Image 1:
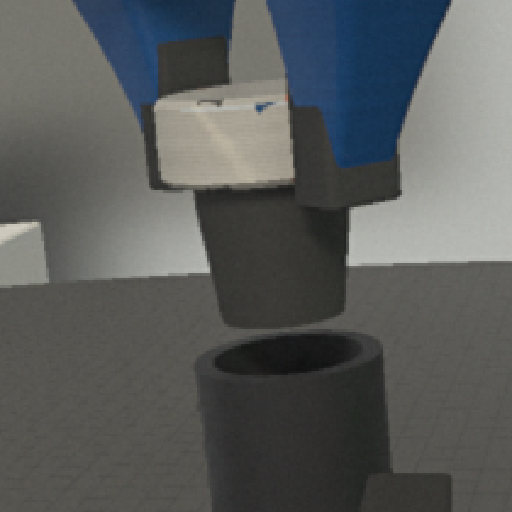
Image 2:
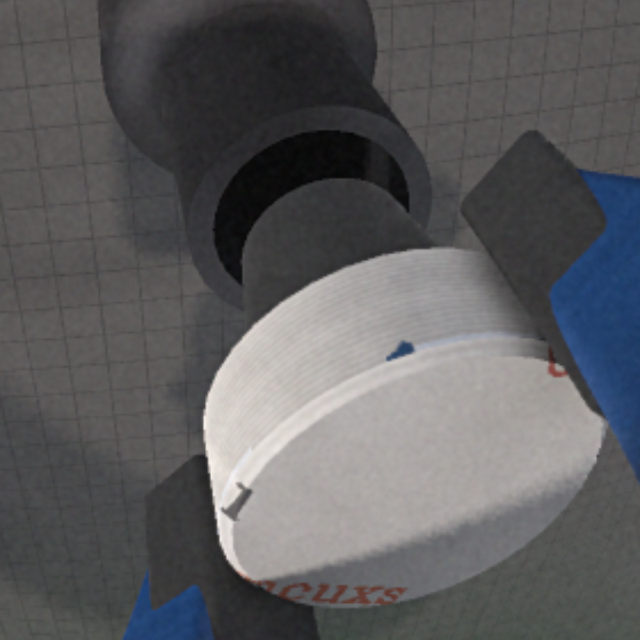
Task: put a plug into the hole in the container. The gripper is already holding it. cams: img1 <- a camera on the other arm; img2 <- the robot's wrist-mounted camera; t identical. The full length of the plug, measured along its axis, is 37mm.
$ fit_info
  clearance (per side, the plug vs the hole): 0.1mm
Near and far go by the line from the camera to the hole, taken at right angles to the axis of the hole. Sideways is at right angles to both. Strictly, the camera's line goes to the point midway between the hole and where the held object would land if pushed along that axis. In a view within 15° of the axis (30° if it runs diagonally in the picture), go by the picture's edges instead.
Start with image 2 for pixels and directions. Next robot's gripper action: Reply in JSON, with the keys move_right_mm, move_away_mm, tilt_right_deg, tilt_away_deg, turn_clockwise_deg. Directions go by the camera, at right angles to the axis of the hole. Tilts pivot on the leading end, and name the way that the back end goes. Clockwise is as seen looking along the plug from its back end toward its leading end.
{"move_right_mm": 0.0, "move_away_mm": 0.1, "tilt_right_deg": 0, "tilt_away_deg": 0, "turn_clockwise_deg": 0}
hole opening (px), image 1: x=288, y=354
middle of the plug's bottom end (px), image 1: x=283, y=313
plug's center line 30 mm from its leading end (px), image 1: x=266, y=130
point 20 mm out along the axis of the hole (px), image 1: x=276, y=234
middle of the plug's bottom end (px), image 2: x=326, y=253
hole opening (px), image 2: x=313, y=221
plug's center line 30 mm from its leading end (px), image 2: x=404, y=444
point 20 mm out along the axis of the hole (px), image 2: x=357, y=325
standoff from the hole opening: 7 mm
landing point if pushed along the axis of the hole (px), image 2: x=313, y=221
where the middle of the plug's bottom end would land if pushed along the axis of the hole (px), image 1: x=287, y=354
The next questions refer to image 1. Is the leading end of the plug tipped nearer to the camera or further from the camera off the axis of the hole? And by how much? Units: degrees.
0°
